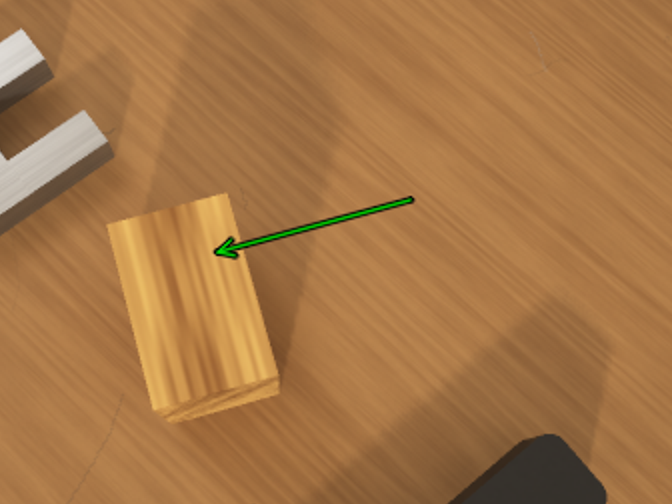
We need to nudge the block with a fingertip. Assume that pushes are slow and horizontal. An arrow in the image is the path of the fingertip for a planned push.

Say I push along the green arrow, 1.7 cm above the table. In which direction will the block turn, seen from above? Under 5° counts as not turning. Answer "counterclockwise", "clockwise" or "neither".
counterclockwise
